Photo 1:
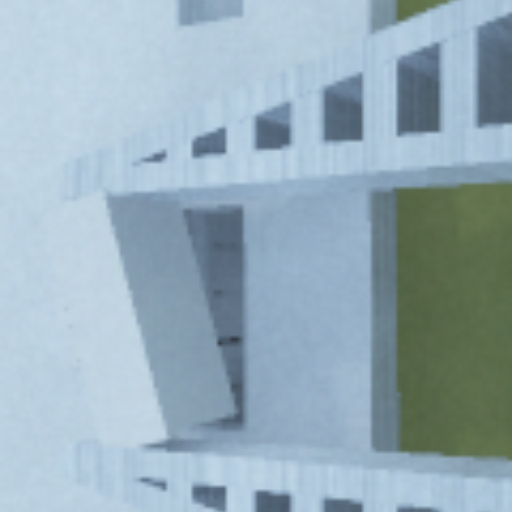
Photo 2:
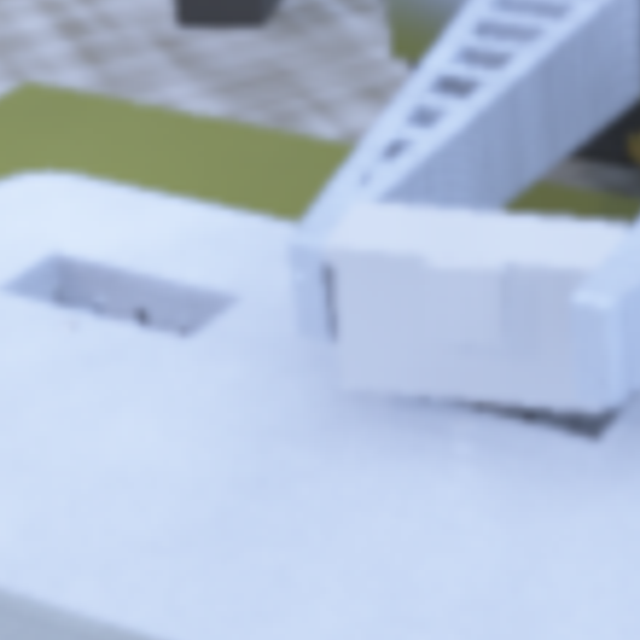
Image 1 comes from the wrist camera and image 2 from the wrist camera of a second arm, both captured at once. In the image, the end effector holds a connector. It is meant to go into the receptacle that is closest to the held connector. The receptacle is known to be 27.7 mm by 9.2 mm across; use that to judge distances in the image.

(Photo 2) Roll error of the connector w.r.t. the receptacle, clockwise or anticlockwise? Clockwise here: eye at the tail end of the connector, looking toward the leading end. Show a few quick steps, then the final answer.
Across its leading end, its midline runs from (355, 366) to (611, 390)
Matched to the receptacle, that would run from (371, 346) to (599, 410)
So it's rolled about 15° anticlockwise
Final answer: Anticlockwise
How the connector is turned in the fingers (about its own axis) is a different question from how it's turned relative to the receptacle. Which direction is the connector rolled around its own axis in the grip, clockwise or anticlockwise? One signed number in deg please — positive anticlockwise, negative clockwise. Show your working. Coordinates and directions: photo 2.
Across its leading end, its midline runs from (355, 366) to (611, 390)
Square in the fingers, that would run from (371, 346) to (599, 410)
So it's rolled about 15° anticlockwise
Final answer: 15
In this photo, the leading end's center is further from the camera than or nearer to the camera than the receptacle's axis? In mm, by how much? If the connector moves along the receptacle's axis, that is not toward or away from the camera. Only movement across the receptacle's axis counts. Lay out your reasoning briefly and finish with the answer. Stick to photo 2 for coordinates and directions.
Photo 2: leading end at (482, 378), receptacle at (501, 386)
Photo 1: leading end at (180, 315), receptacle at (211, 317)
Let g be the gap along the axis, d the offset away from photo 2's camera, and s the offset to the right in photo 2
s ≈ -1.8 mm
In photo 2 it looks 1.1 mm out along the axis: 0.83 g + 0.56 d = 1.1
In photo 1 it looks 3.8 mm out along the axis: 0.49 g - 0.74 d - 0.46 s = 3.8
Solving: g = 2.8 mm, d = -2.2 mm
Final answer: 2.2 mm nearer
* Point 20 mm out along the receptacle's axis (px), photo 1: (121, 320)
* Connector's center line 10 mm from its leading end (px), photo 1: (136, 319)
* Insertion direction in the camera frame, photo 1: [0.59, -0.01, 0.81]
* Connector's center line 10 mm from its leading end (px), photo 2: (480, 294)
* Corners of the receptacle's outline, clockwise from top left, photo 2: (364, 382), (413, 337), (639, 390), (598, 441)
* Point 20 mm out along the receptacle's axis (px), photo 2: (489, 219)
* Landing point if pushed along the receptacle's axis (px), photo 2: (484, 400)
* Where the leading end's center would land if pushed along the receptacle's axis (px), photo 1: (192, 315)
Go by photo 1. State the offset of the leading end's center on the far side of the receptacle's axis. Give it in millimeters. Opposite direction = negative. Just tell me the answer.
2.8
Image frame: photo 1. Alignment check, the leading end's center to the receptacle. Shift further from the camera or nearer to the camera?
Nearer
